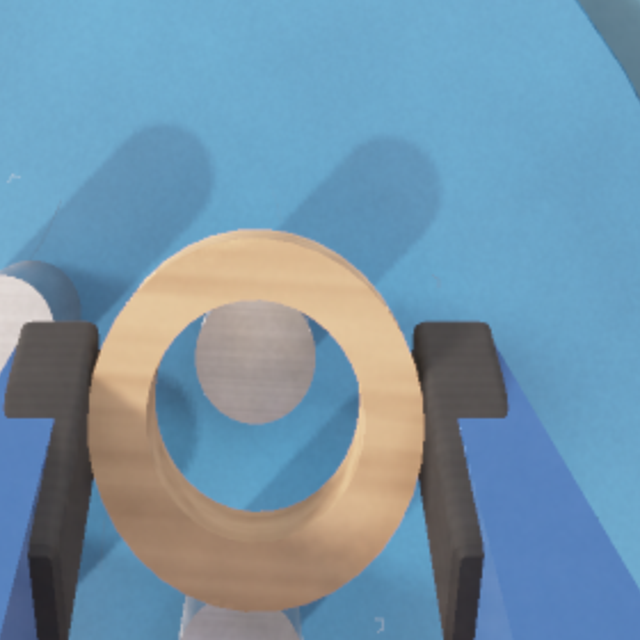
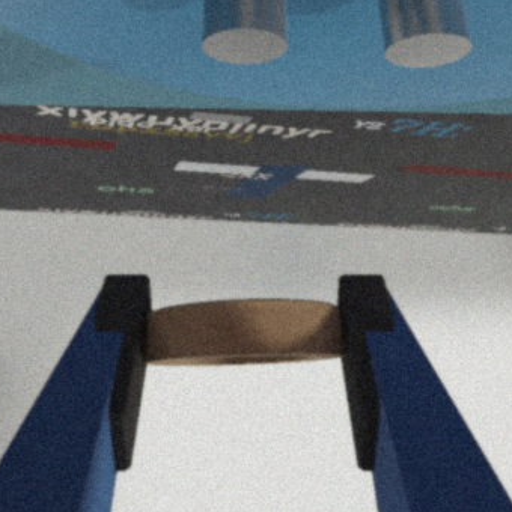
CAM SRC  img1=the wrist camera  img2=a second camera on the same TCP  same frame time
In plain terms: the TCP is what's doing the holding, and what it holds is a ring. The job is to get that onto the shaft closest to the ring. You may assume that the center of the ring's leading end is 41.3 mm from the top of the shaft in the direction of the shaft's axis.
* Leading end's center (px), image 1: (257, 396)
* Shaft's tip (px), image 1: (255, 356)
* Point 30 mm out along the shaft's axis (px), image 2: (244, 226)
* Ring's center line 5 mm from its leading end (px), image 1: (255, 413)
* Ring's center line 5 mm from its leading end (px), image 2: (244, 350)
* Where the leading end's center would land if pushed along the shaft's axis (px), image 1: (256, 325)
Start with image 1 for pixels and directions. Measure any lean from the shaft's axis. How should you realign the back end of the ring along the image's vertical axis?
Tilt it up
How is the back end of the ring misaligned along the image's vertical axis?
Tilted down
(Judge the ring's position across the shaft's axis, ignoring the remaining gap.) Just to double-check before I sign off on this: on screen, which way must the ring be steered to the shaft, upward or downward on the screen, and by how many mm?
Downward, 3.5 mm
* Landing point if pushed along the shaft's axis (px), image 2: (243, 55)
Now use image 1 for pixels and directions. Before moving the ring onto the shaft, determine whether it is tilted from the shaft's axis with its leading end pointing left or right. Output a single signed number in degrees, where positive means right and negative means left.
2
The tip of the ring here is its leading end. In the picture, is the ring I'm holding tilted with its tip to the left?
No
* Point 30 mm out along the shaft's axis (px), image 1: (255, 410)
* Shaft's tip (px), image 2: (244, 47)
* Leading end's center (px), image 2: (243, 311)
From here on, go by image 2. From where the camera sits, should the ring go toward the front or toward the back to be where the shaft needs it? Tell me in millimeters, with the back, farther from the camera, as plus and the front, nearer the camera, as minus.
-3.5 mm
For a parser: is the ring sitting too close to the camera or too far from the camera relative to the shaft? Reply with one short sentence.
It is too far from the camera.
